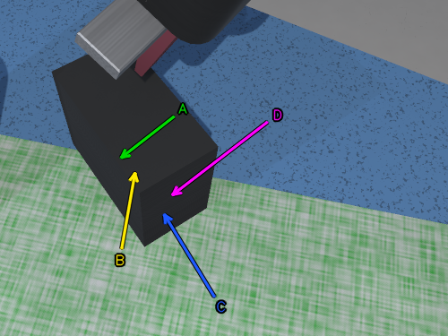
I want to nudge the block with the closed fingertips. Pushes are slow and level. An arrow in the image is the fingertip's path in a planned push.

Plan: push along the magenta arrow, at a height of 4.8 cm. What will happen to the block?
It slides, and turns clockwise by about 30° (seen from above).
